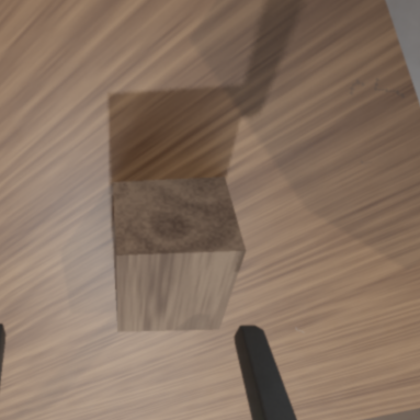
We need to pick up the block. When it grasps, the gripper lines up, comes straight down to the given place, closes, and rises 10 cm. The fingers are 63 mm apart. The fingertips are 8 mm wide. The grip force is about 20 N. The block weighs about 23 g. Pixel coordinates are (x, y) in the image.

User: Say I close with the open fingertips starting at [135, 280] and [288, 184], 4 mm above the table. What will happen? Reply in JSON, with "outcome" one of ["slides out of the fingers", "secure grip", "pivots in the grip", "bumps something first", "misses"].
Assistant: {"outcome": "slides out of the fingers"}
